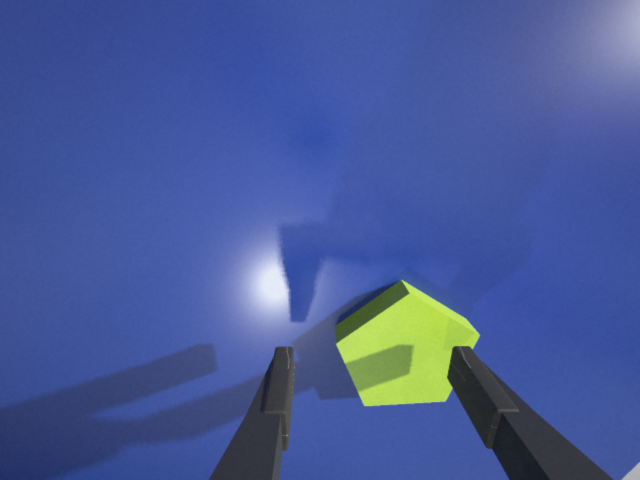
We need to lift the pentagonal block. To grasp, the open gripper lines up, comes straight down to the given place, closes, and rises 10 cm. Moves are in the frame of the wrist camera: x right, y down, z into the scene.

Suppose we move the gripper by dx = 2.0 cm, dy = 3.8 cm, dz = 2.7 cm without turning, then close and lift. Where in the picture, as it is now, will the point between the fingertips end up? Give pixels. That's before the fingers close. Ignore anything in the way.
(400, 412)

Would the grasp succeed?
No

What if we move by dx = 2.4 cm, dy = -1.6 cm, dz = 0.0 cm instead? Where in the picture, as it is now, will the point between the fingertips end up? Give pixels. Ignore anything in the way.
(429, 324)

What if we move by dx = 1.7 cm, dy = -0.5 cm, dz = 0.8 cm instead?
(406, 343)
